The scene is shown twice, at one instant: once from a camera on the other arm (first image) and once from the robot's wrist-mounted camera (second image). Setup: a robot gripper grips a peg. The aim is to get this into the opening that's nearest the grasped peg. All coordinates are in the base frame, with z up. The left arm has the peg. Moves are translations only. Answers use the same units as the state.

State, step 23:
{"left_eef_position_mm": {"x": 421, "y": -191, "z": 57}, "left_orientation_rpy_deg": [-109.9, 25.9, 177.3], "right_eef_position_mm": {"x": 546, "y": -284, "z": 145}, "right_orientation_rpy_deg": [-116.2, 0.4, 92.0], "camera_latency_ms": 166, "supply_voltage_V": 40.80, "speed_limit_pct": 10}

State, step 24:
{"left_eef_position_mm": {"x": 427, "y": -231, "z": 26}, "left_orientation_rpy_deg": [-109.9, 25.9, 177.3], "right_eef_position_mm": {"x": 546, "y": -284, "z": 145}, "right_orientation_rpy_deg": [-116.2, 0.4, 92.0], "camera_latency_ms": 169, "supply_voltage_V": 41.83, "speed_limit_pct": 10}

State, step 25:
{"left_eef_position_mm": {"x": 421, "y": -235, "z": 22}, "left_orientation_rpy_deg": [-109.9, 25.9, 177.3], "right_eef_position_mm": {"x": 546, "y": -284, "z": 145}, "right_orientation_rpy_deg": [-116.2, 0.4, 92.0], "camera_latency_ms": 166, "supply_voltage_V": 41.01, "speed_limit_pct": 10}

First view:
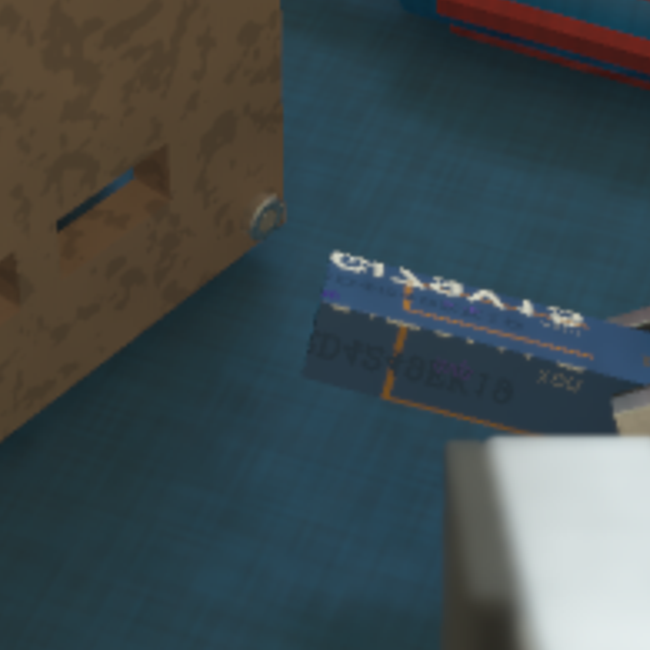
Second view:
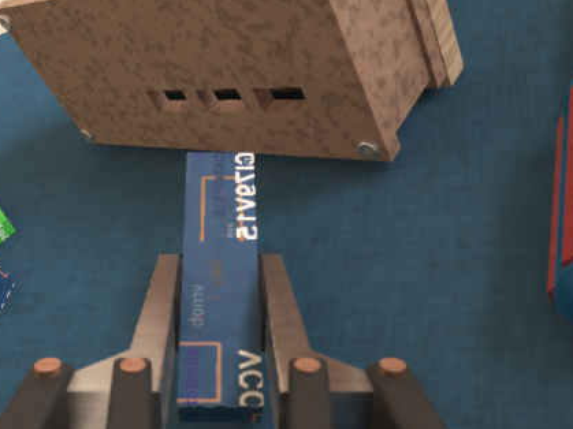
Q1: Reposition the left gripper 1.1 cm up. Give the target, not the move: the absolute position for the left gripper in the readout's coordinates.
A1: {"x": 421, "y": -235, "z": 33}
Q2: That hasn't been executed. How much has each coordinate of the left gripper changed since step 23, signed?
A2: {"x": 0, "y": -44, "z": -35}
